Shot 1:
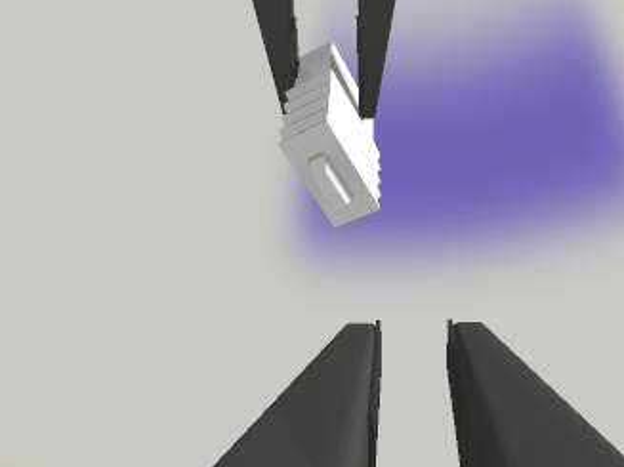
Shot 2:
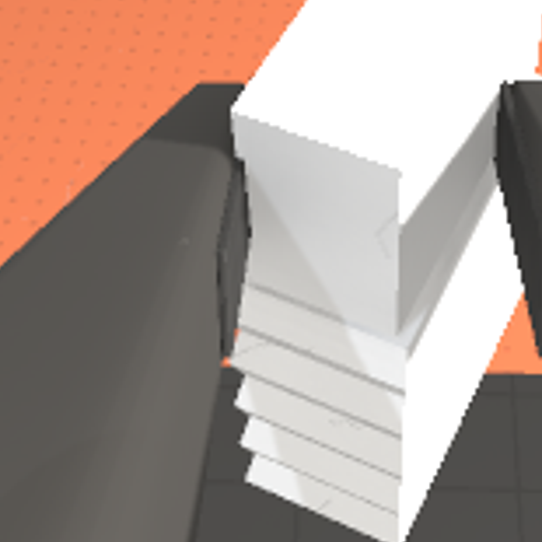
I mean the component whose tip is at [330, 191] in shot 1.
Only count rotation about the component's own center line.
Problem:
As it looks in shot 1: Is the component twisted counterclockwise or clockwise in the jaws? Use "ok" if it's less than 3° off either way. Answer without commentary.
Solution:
Counterclockwise
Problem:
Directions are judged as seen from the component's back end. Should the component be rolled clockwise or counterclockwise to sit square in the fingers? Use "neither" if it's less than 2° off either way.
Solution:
Counterclockwise
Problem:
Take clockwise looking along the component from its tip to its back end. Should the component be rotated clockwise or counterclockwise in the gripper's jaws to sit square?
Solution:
Clockwise
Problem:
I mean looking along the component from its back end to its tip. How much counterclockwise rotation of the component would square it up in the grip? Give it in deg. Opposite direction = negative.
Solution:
+25
